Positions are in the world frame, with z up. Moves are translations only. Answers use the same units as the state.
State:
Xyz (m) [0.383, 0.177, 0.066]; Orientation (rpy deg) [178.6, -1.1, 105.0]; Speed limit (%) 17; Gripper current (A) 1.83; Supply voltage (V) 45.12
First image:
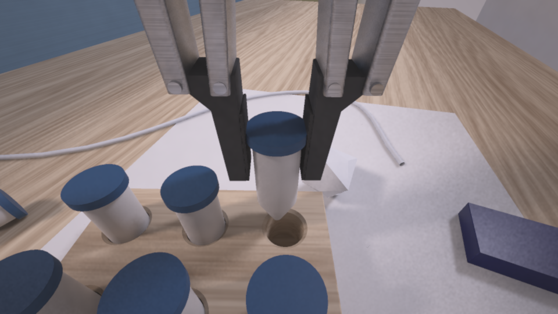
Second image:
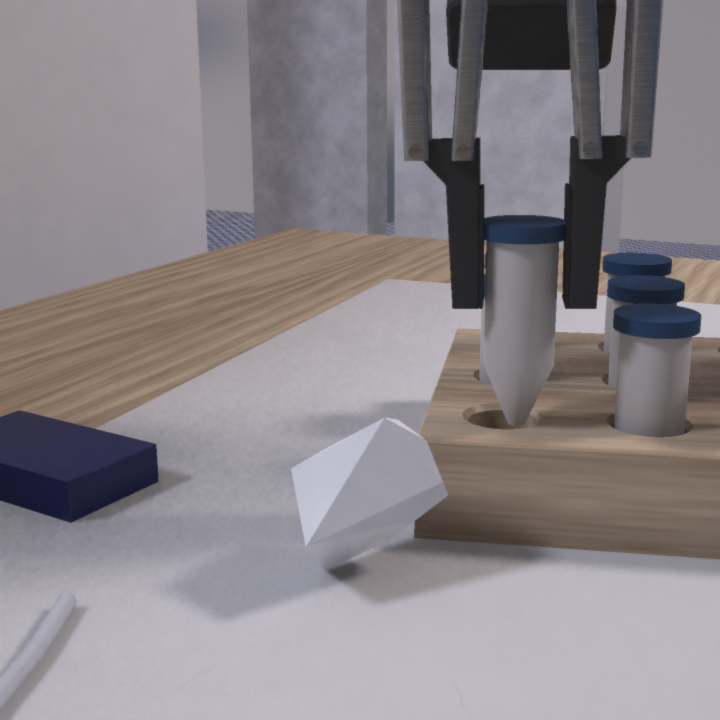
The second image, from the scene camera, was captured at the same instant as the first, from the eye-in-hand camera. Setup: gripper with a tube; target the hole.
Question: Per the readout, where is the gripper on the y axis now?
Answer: 0.177
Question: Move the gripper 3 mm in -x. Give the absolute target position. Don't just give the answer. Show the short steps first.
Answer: Now at [0.383, 0.177, 0.066]
Move by [-0.003, 0.000, 0.000]
x: 0.383 - 0.003 = 0.380
y: 0.177 + 0.000 = 0.177
z: 0.066 + 0.000 = 0.066
Final answer: [0.380, 0.177, 0.066]
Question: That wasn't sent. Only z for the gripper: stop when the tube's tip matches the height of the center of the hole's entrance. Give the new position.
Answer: [0.383, 0.177, 0.066]
